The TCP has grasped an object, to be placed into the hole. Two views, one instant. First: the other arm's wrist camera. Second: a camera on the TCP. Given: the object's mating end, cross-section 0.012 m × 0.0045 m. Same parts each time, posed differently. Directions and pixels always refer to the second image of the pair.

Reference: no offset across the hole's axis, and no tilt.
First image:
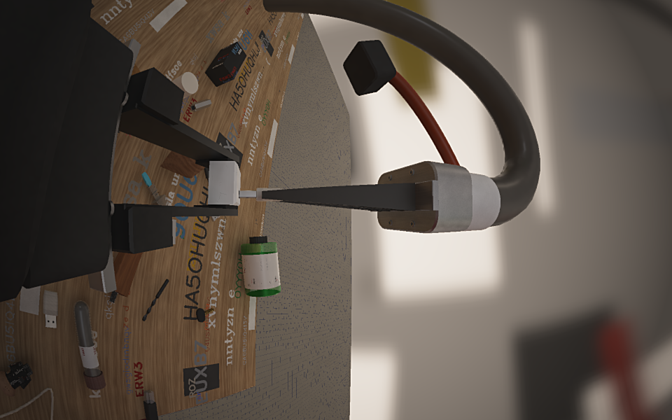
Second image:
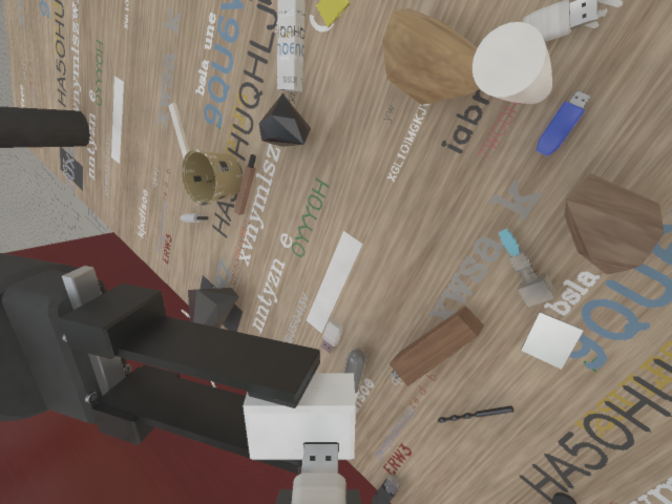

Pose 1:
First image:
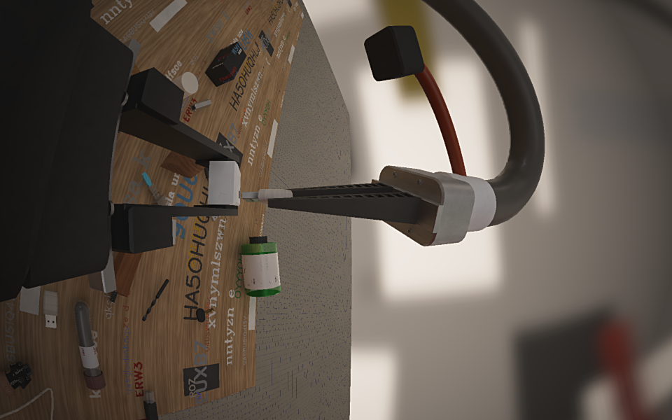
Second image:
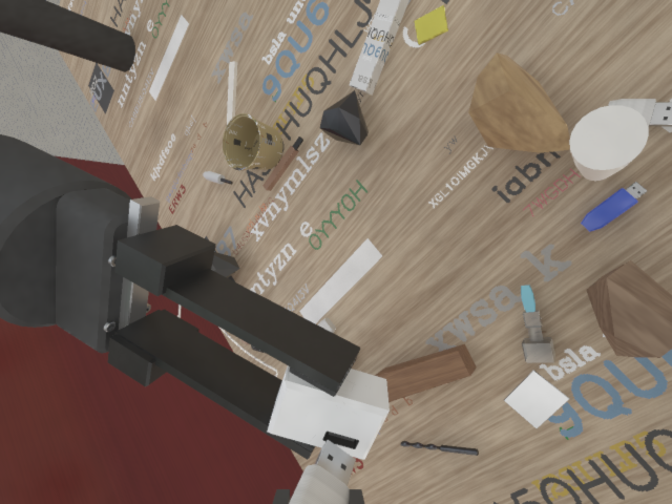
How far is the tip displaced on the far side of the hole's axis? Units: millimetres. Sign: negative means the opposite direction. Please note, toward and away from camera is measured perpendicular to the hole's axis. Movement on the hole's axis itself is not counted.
+1.6
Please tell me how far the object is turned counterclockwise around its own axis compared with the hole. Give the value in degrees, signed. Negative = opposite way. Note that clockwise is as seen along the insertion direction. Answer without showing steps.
-9
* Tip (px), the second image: (339, 452)
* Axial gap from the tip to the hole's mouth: 3.7 mm
